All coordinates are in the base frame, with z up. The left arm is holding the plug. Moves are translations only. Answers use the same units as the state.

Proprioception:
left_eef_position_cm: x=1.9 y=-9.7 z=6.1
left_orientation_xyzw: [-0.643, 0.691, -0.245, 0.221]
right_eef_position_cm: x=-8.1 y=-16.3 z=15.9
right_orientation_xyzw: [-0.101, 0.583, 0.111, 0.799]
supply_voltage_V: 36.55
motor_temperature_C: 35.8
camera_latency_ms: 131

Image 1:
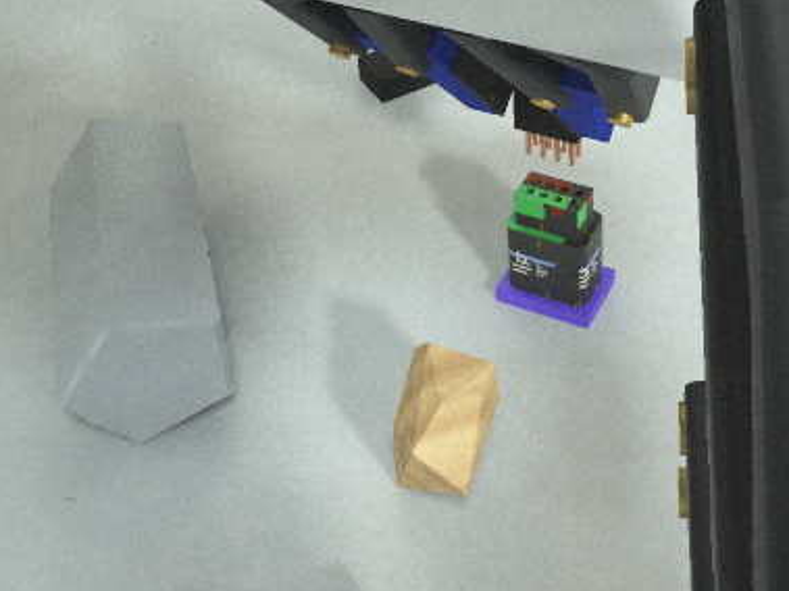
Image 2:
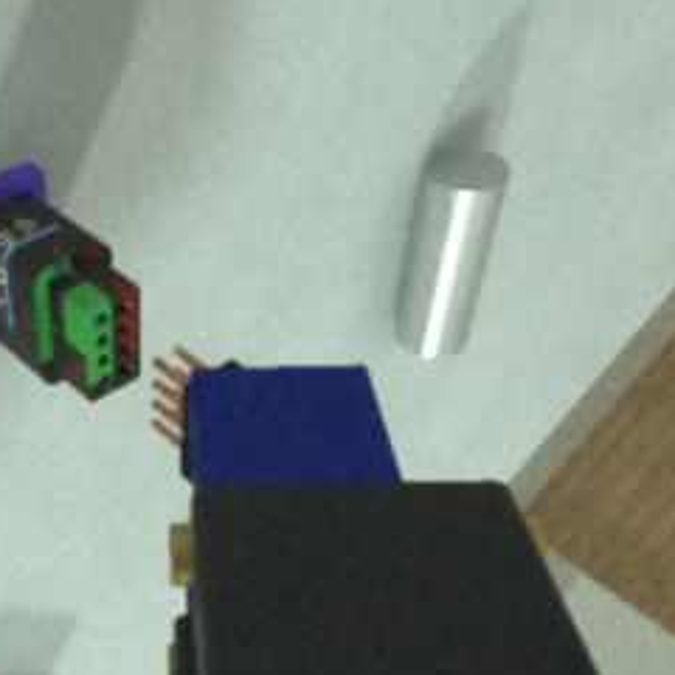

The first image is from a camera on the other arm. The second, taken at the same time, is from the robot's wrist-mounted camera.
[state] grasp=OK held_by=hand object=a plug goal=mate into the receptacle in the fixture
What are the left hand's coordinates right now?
x=1.9 y=-9.7 z=6.1

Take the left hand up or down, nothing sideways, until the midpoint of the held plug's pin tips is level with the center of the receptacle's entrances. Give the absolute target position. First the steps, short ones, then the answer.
Now at x=1.9 y=-9.7 z=6.1
Move by x=0.0 y=0.0 z=-1.1
x: 1.9 + 0.0 = 1.9
y: -9.7 + 0.0 = -9.7
z: 6.1 - 1.1 = 5.0
Answer: x=1.9 y=-9.7 z=5.0
